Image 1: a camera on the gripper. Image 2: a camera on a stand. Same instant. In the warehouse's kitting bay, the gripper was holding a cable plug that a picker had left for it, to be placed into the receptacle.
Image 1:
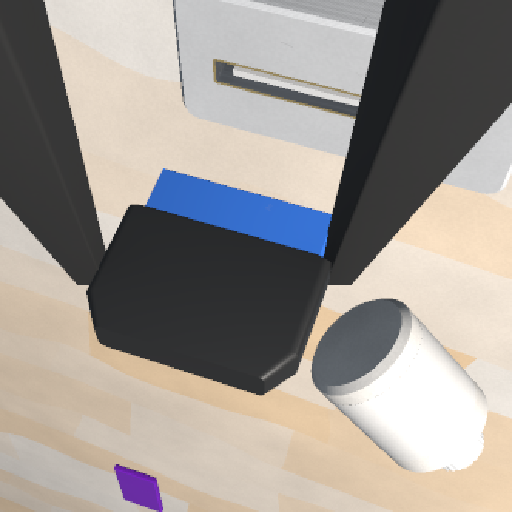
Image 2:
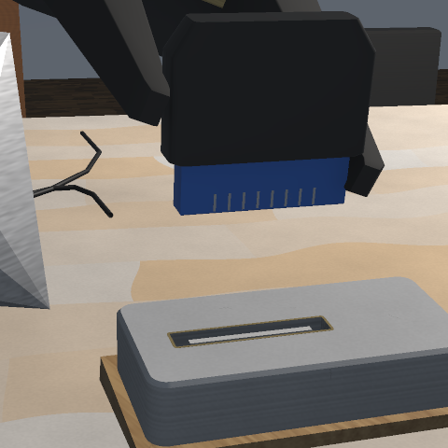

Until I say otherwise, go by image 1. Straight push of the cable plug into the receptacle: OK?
Yes. It's lined up and straight, so push it straight in.
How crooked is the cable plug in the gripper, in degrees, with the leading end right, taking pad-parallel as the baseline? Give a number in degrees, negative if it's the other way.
20
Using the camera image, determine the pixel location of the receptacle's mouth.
(294, 90)
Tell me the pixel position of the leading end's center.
(247, 199)
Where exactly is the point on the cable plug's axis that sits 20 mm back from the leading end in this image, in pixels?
(211, 284)
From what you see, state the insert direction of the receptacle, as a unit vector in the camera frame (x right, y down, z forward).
[0.35, -0.85, 0.39]
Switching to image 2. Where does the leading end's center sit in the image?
(259, 205)
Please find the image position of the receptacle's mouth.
(251, 331)
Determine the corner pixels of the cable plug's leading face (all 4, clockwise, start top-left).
(173, 205), (333, 194), (344, 204), (180, 216)
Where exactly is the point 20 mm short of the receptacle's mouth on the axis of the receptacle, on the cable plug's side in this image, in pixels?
(256, 245)
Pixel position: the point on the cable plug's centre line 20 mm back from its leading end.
(266, 105)
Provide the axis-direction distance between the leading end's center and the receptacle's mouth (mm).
28.7
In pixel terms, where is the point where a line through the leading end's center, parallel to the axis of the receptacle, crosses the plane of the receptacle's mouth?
(251, 331)
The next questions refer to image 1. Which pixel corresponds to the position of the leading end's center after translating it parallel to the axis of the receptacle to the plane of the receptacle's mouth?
(295, 90)
